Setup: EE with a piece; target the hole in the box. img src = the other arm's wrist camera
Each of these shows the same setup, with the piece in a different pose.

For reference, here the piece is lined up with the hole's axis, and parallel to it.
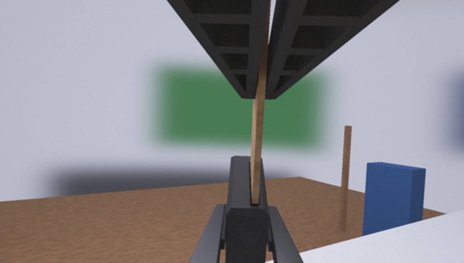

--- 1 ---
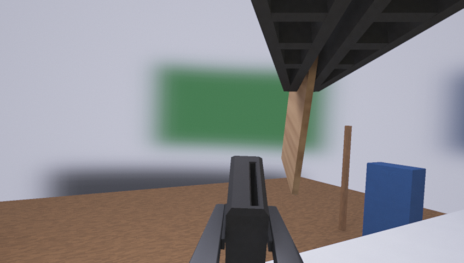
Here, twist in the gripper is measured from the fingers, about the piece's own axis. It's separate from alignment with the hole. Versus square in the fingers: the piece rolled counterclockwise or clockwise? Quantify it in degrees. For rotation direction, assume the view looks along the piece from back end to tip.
0 degrees
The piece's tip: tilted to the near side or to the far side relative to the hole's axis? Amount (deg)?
near side, 4 degrees
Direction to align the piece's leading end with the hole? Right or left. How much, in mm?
left, 15.8 mm
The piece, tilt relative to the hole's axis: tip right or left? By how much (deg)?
left, 2 degrees
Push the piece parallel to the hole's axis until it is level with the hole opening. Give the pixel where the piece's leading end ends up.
(287, 180)
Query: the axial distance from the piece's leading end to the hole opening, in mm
3.3 mm
